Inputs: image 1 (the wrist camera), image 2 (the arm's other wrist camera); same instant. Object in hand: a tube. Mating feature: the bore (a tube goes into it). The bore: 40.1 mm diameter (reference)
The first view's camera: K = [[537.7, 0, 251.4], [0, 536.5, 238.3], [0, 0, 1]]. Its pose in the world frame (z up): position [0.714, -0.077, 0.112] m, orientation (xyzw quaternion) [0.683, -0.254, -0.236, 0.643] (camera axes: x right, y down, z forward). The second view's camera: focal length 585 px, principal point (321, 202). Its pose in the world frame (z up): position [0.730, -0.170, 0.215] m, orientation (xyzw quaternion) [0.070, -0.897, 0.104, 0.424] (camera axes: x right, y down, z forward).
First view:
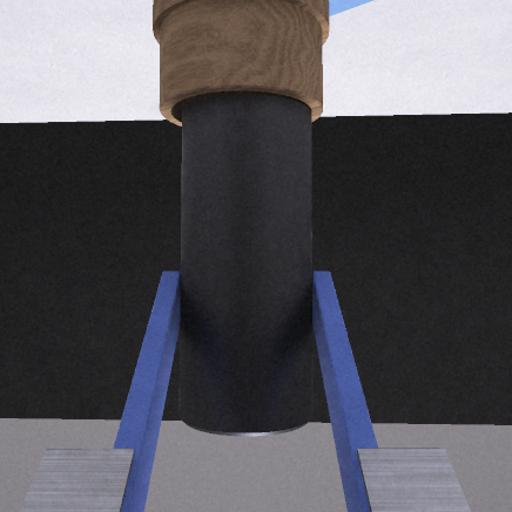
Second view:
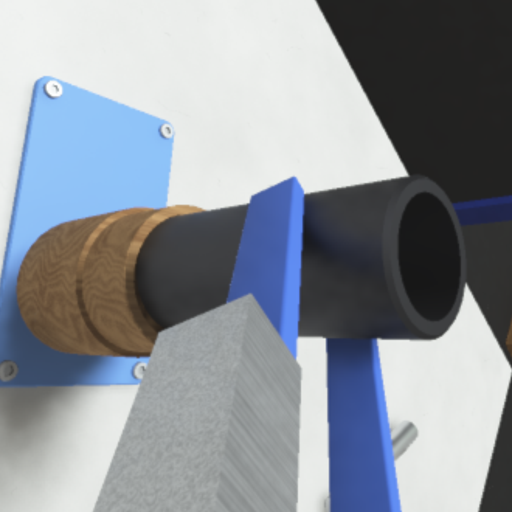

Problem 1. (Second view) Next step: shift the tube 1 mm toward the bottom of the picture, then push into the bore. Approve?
Yes. It's already straight, so go ahead.
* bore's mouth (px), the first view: (241, 114)
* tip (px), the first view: (247, 115)
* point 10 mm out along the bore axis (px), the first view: (241, 148)
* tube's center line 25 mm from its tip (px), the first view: (246, 201)
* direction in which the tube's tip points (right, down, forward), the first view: [0.00, -1.00, 0.06]
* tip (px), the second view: (187, 273)
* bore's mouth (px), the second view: (189, 277)
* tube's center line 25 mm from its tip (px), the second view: (243, 269)
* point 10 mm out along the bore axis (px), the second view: (210, 276)
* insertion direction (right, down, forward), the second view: [-0.77, 0.13, 0.62]
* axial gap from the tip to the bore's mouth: 0 mm
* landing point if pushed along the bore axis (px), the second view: (187, 273)
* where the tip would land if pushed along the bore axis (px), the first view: (247, 114)
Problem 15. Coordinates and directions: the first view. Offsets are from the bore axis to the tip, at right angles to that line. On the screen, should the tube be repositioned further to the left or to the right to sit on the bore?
It should be repositioned further to the left.
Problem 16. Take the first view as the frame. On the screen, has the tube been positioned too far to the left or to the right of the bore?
It has been positioned too far to the right.
